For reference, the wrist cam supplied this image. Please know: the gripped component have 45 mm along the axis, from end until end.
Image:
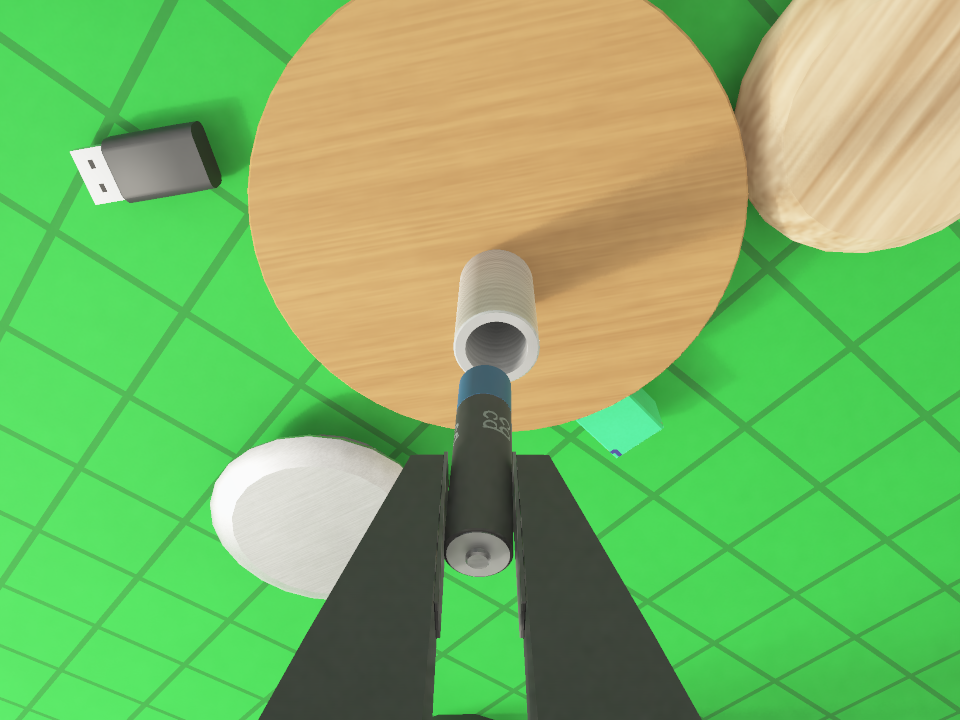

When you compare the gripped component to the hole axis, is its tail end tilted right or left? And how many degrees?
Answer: Left, 0.7 degrees
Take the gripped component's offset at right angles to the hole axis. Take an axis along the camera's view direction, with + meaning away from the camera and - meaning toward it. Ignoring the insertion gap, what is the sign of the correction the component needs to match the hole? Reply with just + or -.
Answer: -
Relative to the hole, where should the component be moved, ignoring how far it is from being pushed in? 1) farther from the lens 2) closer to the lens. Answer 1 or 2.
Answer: 2
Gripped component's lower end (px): (485, 385)
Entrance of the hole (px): (496, 349)
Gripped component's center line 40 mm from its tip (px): (478, 534)
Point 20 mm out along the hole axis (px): (496, 404)
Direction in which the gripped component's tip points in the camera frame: [0.03, -0.54, 0.84]
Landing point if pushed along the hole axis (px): (485, 359)
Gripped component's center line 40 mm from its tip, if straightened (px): (482, 534)
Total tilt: 0.7 degrees
